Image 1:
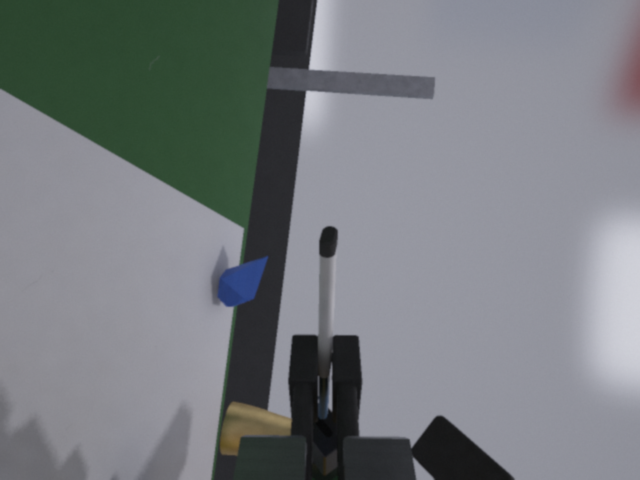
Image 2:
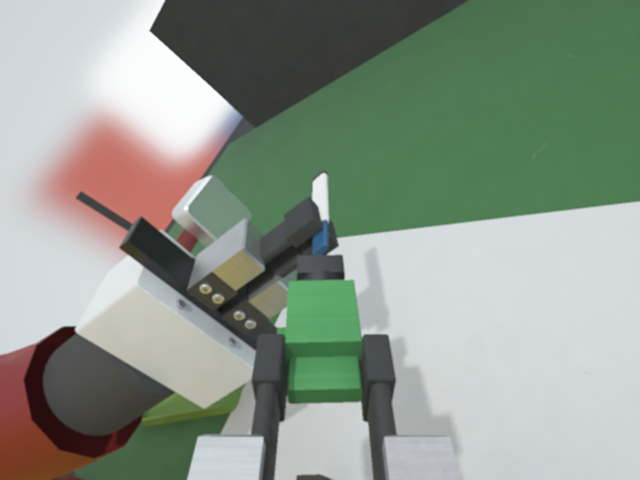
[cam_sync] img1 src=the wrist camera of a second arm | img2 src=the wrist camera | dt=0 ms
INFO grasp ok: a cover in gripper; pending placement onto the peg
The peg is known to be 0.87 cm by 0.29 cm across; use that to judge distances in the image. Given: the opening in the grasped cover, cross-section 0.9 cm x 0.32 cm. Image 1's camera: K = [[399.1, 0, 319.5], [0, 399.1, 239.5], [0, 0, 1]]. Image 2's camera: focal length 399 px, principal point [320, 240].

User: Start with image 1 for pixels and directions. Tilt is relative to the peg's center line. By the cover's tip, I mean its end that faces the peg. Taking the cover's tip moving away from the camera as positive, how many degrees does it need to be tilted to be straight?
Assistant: 2°
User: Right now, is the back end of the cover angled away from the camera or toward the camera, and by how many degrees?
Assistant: Away from the camera, 2 degrees
